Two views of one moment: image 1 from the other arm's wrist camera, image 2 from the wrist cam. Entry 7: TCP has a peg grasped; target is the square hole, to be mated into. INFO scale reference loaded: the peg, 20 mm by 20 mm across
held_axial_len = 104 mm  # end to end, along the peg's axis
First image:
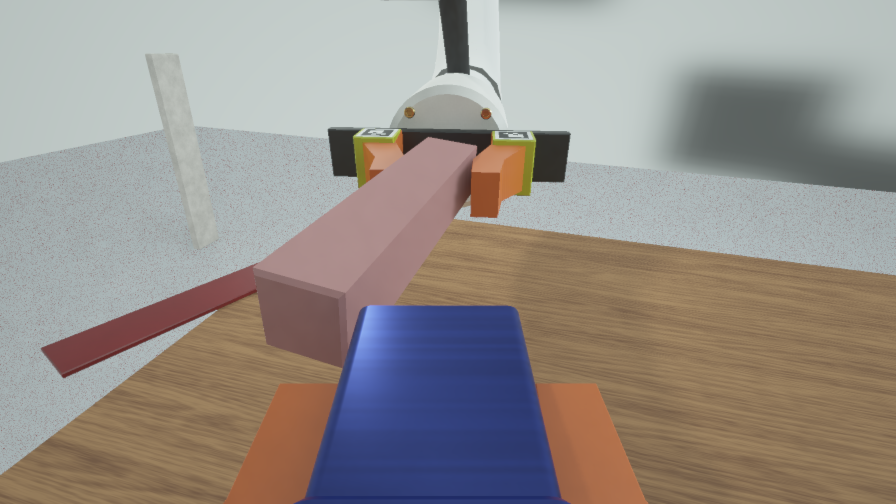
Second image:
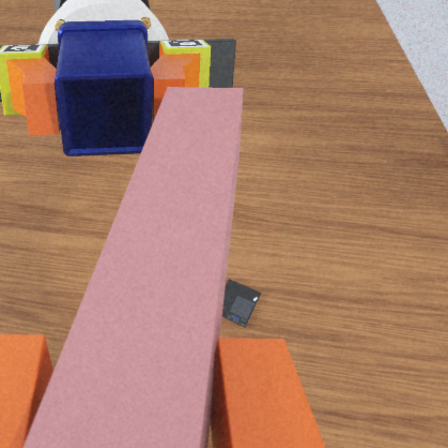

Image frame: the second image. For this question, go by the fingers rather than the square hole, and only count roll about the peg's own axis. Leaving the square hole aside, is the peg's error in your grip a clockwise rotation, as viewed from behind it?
No
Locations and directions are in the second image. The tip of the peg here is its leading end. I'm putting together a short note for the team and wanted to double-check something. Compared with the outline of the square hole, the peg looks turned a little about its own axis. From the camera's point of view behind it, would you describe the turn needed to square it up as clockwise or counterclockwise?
Clockwise
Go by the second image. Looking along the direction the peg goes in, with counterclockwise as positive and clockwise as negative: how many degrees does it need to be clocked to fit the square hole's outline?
-5°
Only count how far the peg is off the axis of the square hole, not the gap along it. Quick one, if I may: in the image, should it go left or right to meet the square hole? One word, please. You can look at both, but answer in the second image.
left
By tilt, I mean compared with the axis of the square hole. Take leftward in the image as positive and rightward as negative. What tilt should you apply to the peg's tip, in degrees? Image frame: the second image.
17°
